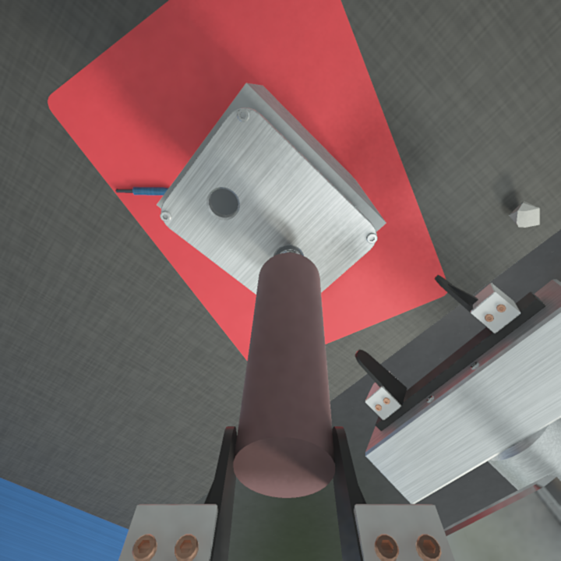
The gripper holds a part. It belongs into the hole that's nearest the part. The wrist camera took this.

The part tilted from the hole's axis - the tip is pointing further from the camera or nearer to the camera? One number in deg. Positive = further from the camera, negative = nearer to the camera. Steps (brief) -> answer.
If it were straight, the part would be seen about 26° from end-on
It's seen about 27° from end-on
Its tail end leans 27 - 26 = 1° further from the camera, so its tip points nearer to the camera
Answer: -1

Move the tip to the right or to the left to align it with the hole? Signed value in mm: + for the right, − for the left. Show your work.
Tip at (289, 260), hole at (288, 258)
Gap along the axis ≈ 2.9 mm
Pushed straight in, it lands at (289, 258)
Its miss has a component of 1.0 px to the right
Scale that way ≈ 1.65 px/mm
Offset = 1.0 / 1.65 = 0.6 mm
Answer: -0.6

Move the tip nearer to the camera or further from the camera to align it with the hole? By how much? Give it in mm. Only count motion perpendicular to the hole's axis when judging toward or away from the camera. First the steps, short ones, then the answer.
Tip at (289, 260), hole at (288, 258)
Gap along the axis ≈ 2.9 mm
Pushed straight in, it lands at (289, 258)
Its miss has a component of 0.1 px nearer to the camera
Scale that way ≈ 1.49 px/mm
Offset = 0.1 / 1.49 = 0.1 mm
Answer: Further, 0.1 mm

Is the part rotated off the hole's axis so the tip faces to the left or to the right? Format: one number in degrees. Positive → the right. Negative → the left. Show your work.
Tip at (289, 260)
50 mm back along its center line: (288, 308)
If it were straight, that would be at (289, 307)
The difference has a component of 0.8 px to the left
At about 2.12 px/mm, that's 0.8 / 2.12 = 0.4 mm
Its tail end leans asin(0.4 / 50) = 0° that way
Answer: 0

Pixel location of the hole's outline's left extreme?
(274, 258)

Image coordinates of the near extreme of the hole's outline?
(288, 246)

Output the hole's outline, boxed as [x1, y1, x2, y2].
[274, 246, 302, 271]

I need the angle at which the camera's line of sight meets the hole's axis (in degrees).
25 degrees
